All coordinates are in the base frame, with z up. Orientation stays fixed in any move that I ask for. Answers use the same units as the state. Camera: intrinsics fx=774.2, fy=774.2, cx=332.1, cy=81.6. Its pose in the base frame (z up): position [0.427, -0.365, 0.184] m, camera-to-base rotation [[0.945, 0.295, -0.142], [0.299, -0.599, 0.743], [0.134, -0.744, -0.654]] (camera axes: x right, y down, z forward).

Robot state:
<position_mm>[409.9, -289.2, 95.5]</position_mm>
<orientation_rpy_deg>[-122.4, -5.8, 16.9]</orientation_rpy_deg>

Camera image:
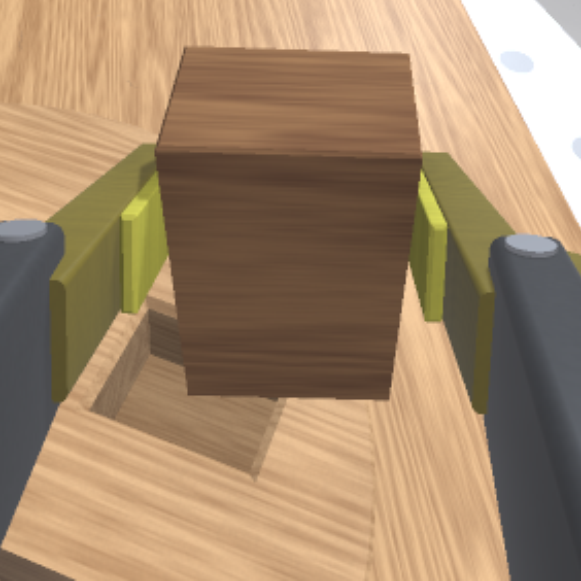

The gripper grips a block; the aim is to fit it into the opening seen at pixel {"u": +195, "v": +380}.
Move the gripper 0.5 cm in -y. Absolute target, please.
[409.9, -294.2, 95.5]
